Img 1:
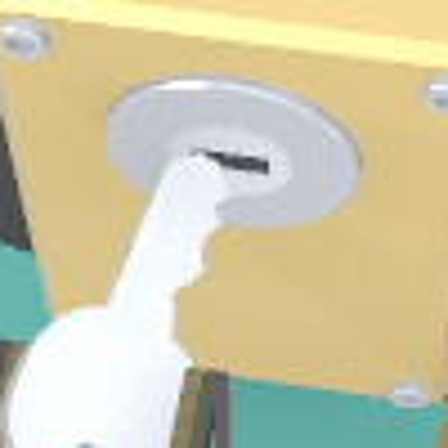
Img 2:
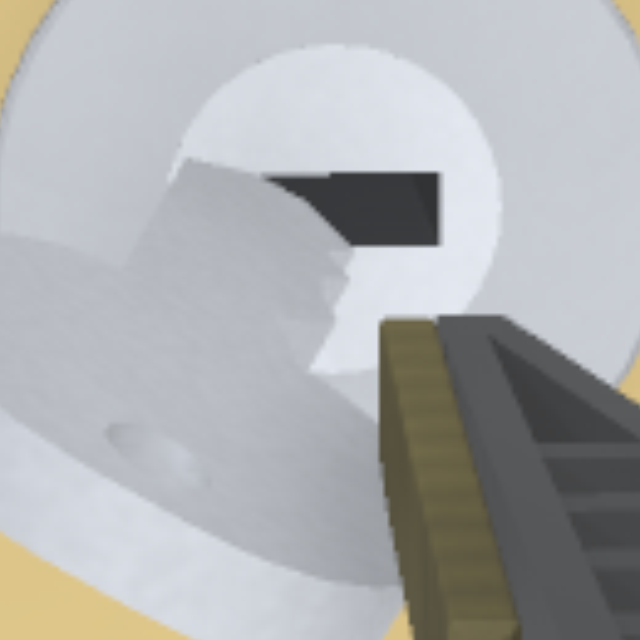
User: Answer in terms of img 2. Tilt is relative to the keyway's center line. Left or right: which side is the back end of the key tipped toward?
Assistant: Left

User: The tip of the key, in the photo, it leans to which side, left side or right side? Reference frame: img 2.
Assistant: right

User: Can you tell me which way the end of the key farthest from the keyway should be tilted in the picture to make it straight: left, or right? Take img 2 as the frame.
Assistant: Right

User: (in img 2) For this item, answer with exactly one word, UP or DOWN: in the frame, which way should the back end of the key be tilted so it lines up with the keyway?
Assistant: UP

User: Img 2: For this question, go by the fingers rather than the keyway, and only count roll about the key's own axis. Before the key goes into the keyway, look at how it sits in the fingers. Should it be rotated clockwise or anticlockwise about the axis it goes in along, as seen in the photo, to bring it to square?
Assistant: It should be rotated anticlockwise.

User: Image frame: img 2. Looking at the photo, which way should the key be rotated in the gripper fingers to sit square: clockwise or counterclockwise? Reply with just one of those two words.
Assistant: counterclockwise

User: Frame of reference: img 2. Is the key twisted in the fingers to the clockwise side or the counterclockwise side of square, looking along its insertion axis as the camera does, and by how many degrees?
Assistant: the clockwise side, 28 degrees

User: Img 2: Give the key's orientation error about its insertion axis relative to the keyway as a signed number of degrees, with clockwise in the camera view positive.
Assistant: 29°

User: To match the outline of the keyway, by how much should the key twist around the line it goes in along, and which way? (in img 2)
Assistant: Anticlockwise, 29°.

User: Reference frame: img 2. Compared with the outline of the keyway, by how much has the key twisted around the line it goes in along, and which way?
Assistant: Clockwise, 29°.

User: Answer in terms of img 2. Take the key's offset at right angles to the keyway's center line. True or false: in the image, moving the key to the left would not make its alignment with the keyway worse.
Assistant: False

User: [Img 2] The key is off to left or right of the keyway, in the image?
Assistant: Left
